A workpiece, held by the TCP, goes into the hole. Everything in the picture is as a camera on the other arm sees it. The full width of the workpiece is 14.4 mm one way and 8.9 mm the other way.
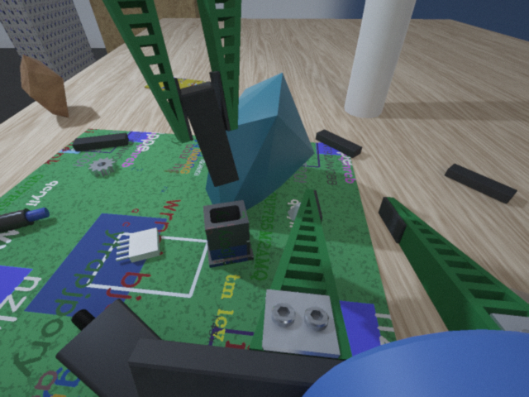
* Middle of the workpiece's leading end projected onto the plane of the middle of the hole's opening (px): (229, 210)
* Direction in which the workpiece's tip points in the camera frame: [0.14, 0.69, 0.71]
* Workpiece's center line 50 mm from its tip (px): (197, 94)
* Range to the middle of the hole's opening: 16.6 cm

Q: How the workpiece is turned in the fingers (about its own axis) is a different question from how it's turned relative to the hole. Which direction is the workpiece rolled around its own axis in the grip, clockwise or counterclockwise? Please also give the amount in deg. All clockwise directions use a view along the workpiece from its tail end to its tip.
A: Clockwise, 15°

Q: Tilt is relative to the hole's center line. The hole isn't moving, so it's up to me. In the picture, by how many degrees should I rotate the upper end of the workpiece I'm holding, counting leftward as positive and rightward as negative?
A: -9°
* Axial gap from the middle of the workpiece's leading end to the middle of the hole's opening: 25 mm
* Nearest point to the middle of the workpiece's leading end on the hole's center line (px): (221, 183)

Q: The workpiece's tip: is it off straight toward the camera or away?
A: Away, by 2°.
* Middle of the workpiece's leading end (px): (225, 179)

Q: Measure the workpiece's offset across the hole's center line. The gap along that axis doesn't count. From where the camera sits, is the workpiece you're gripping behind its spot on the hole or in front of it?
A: Behind

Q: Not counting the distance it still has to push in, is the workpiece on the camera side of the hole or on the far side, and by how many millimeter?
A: On the far side, 3 mm.

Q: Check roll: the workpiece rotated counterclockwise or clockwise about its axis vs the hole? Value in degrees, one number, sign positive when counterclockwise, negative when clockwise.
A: 3
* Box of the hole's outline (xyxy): [209, 204, 241, 224]
